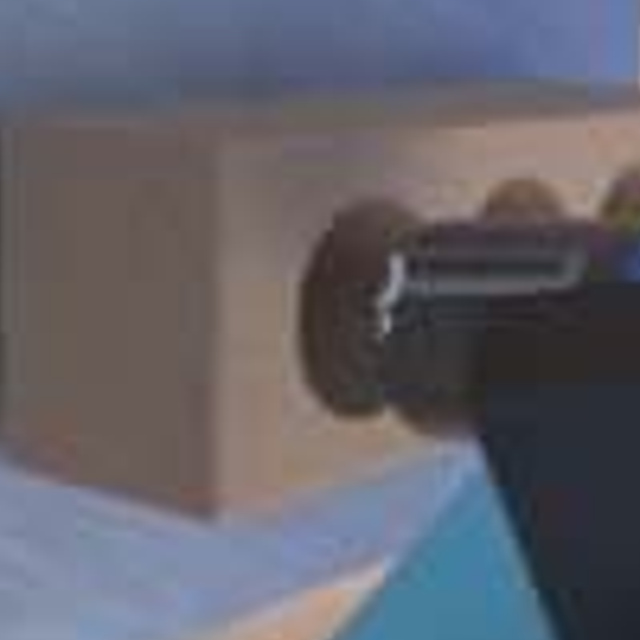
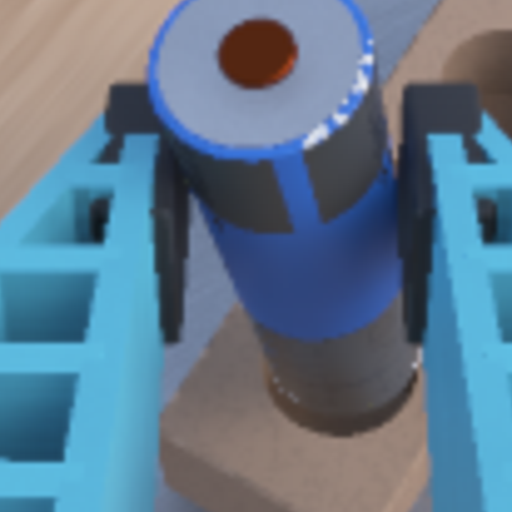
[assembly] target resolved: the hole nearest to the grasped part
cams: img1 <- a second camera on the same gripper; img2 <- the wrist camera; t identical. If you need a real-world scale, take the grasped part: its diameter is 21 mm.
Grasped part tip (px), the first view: (446,330)
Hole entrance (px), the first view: (369,308)
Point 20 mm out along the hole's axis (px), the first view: (540,337)
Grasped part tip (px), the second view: (344,342)
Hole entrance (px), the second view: (340,362)
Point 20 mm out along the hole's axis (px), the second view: (344,305)
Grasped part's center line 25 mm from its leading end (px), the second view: (320,263)
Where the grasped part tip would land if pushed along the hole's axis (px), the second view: (342,368)
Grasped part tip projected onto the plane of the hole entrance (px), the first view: (365,316)
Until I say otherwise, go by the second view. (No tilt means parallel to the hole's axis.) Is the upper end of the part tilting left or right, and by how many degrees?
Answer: Left, 8.1 degrees
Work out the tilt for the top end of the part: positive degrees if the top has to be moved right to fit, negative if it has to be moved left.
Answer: +8.1°
